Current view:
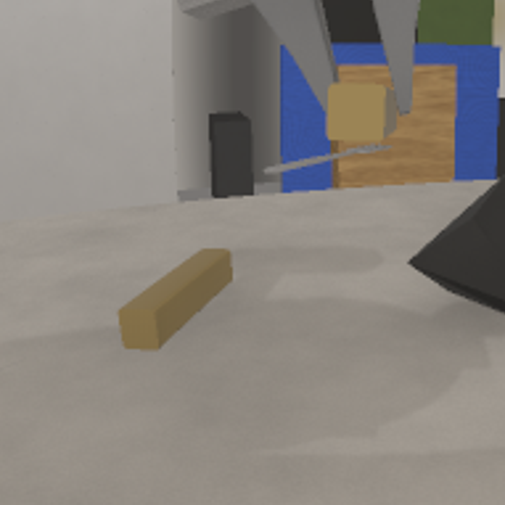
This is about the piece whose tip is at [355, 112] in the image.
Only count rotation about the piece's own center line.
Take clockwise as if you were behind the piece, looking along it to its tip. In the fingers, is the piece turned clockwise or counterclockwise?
Counterclockwise
